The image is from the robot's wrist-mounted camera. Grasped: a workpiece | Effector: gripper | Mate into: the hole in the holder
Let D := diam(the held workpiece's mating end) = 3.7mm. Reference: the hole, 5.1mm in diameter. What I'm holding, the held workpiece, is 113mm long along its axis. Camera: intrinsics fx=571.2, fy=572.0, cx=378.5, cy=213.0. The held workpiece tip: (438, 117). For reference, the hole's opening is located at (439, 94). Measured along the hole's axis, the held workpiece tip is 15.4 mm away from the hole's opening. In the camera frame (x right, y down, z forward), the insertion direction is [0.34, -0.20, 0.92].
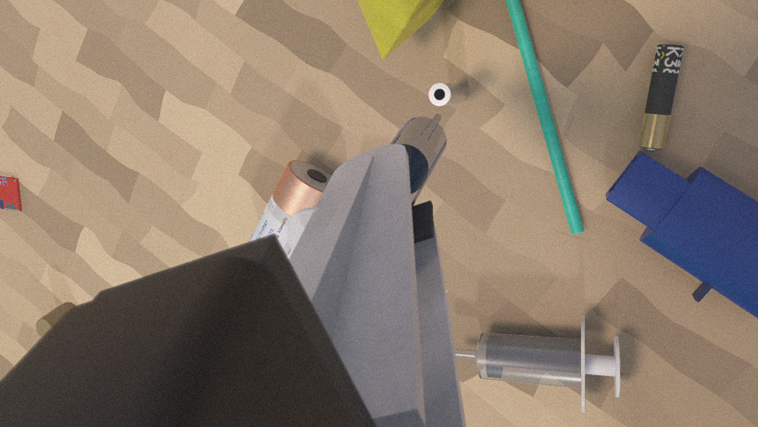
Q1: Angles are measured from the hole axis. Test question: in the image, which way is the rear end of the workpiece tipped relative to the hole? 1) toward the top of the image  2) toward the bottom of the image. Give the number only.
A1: 2
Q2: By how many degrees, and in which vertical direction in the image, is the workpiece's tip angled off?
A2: 19.0° up
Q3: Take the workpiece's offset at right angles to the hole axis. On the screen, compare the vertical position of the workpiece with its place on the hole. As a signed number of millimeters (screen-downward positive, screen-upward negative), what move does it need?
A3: -8.8 mm
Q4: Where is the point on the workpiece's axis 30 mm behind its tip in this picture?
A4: (417, 147)
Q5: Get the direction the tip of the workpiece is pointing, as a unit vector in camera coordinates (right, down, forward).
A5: [0.33, -0.51, 0.80]
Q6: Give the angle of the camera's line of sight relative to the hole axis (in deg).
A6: 13.8 degrees
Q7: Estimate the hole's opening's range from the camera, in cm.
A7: 25.3 cm
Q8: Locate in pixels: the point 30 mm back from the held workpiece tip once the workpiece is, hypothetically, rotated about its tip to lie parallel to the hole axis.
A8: (417, 120)
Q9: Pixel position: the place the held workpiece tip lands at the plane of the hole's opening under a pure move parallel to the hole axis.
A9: (446, 115)
